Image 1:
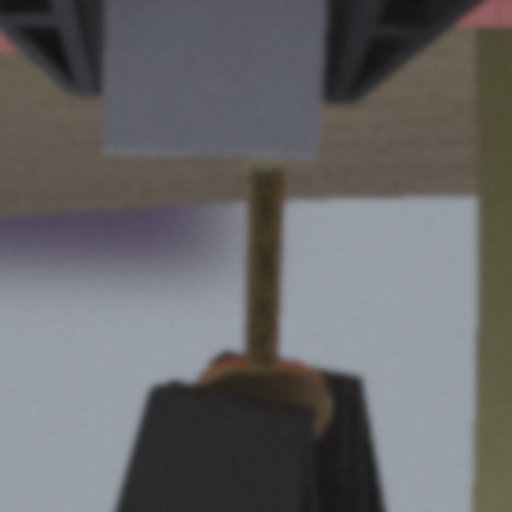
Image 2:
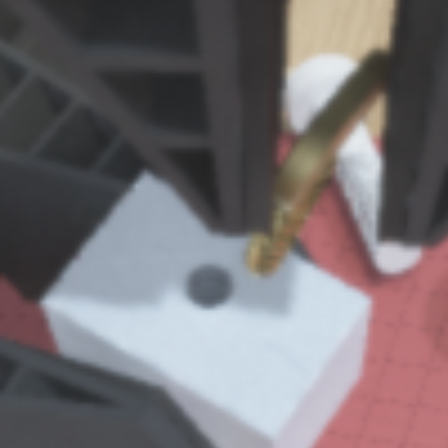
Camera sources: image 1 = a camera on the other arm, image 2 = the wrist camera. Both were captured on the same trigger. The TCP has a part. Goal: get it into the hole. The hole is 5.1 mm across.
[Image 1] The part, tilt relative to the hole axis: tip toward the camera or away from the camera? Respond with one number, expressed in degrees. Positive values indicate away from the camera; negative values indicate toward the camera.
-13
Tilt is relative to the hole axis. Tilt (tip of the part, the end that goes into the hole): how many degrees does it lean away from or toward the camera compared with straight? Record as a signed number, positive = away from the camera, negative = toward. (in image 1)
-13°
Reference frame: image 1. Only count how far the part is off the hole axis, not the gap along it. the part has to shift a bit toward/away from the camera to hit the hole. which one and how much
toward, 3.6 mm
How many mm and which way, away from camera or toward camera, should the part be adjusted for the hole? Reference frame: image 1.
3.6 mm toward the camera.
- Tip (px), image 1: [266, 160]
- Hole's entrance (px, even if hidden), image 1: [222, 140]
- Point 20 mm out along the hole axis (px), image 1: [216, 339]
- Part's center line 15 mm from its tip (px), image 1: [263, 294]
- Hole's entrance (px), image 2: [208, 286]
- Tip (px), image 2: [261, 259]
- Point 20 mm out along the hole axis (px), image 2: [199, 184]
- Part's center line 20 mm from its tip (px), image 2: [306, 174]
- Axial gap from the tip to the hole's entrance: 2.2 mm
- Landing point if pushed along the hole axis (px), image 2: [261, 270]
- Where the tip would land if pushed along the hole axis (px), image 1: [267, 138]
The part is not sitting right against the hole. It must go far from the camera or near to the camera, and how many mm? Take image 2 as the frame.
Near to the camera, by 1.5 mm.
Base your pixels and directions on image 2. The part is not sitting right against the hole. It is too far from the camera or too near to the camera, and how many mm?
Too far from the camera, by 1.5 mm.
